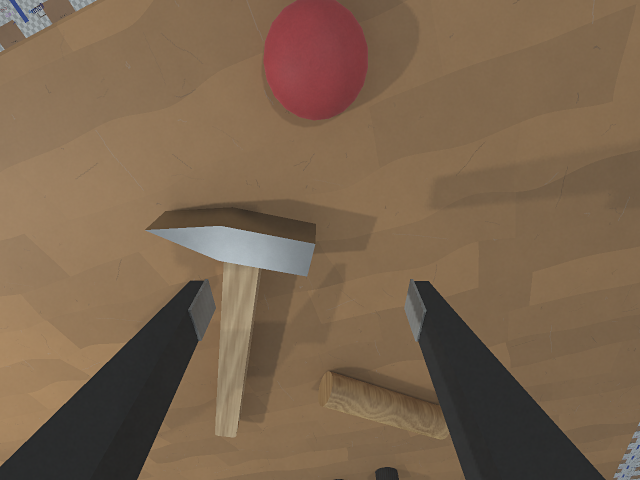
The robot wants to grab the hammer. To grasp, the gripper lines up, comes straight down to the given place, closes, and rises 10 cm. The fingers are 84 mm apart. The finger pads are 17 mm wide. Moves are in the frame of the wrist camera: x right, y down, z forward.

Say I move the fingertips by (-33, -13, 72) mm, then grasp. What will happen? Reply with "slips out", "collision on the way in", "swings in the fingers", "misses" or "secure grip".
secure grip

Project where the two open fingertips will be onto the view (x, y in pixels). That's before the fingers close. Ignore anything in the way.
(204, 255) and (326, 255)

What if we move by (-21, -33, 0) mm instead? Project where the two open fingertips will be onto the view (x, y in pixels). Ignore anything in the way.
(164, 217) and (358, 216)

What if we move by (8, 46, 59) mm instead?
(260, 347) and (391, 347)
